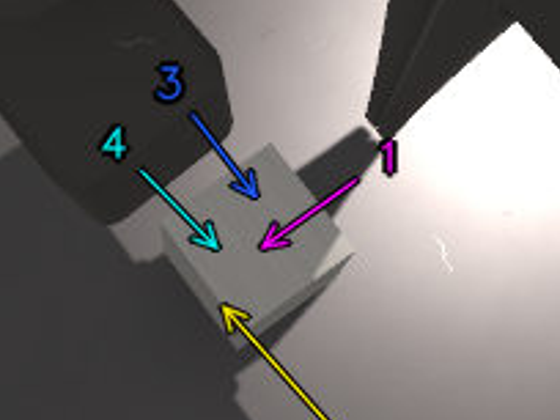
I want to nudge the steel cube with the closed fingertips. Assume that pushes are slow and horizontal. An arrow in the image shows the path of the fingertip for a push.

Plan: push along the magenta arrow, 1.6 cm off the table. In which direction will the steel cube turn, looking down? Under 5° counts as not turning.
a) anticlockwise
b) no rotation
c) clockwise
b
